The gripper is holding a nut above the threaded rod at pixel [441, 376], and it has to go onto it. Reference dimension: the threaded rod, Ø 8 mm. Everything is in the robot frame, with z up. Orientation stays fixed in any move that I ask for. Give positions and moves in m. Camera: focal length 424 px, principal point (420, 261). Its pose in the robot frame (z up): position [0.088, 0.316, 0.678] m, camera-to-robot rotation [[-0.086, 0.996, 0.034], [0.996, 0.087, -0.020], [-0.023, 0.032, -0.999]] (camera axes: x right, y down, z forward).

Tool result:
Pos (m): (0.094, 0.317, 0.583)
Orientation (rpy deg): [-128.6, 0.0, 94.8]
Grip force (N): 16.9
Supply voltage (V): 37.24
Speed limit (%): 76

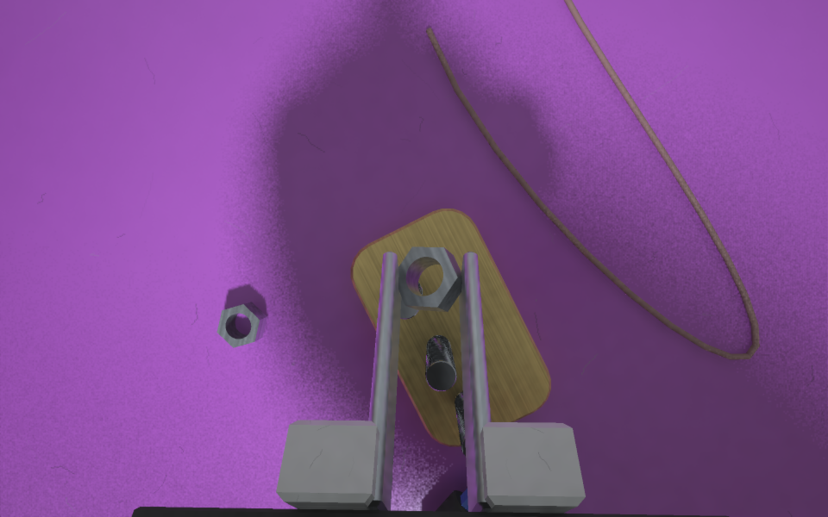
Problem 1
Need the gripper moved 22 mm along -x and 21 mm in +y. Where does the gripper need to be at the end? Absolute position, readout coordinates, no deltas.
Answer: (0.072, 0.338, 0.583)
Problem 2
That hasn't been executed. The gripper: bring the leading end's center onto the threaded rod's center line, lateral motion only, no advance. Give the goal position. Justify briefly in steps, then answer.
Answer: Now at (0.094, 0.317, 0.583)
Move by (0.024, 0.004, 0.000)
x: 0.094 + 0.024 = 0.118
y: 0.317 + 0.004 = 0.321
z: 0.583 + 0.000 = 0.583
So: (0.118, 0.321, 0.583)
